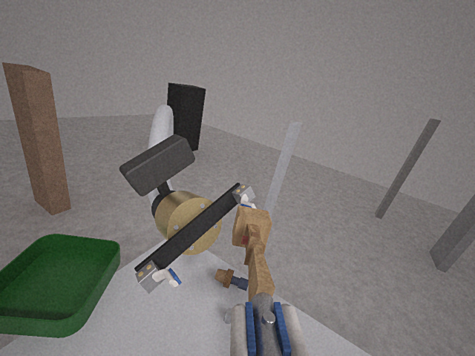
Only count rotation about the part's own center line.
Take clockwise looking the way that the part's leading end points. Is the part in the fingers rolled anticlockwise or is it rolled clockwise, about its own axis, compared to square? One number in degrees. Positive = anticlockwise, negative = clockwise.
-11.6

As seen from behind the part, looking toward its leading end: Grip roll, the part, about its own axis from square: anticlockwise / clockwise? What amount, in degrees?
11.6 deg clockwise

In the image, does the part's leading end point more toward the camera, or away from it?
away

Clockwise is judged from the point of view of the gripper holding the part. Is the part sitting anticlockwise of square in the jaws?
no
